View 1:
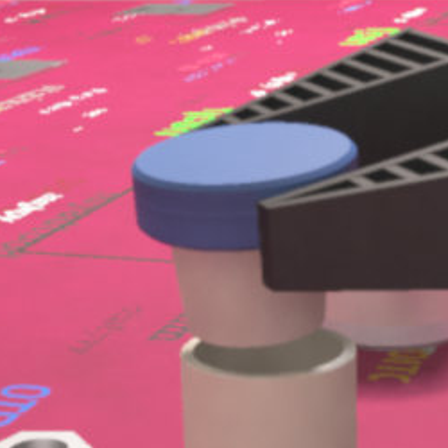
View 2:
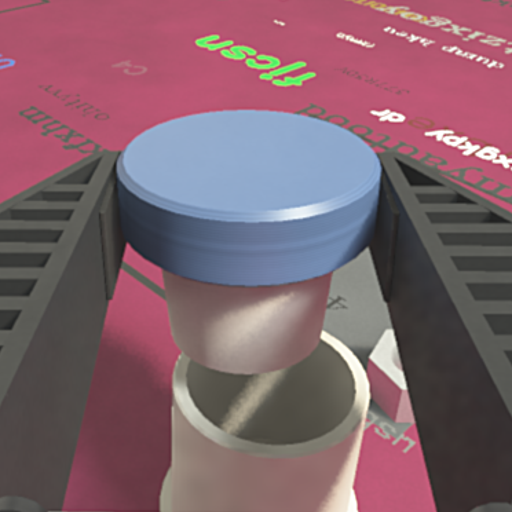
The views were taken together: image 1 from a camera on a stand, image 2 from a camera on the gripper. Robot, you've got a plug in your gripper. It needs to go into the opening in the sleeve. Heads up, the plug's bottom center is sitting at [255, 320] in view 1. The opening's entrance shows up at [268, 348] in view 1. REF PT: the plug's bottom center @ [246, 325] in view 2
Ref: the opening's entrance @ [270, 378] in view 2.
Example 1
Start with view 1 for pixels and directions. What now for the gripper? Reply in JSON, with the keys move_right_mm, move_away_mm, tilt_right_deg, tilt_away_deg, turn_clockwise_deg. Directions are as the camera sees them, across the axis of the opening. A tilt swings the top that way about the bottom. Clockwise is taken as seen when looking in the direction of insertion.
{"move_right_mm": 2.1, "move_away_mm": 6.0, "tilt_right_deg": 3, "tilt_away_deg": 4, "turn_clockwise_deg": 0}
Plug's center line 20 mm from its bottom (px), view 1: [247, 213]
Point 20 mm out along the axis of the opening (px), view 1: [265, 243]
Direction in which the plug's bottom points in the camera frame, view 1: [0.09, 0.90, 0.43]
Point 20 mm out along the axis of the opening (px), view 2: [280, 282]
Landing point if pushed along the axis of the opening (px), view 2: [243, 358]
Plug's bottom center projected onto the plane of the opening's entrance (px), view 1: [256, 359]
